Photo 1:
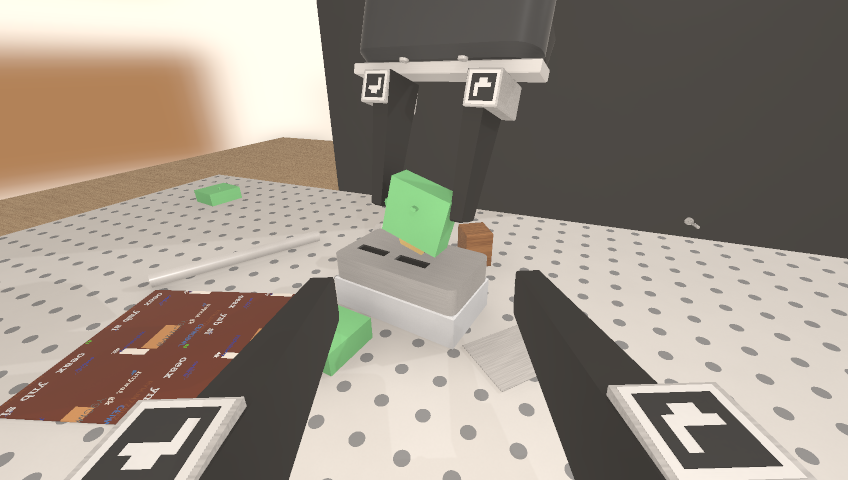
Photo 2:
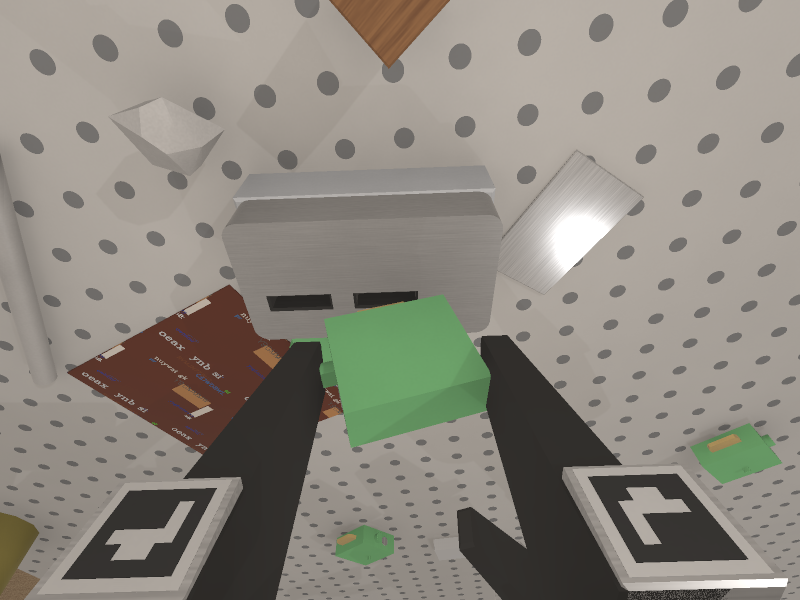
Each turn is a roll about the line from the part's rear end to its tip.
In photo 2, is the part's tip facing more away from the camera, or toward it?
away
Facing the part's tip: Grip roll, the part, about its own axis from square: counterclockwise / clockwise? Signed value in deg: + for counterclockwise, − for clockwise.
0
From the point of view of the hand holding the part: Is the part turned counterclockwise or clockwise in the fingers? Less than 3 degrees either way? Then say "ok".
ok
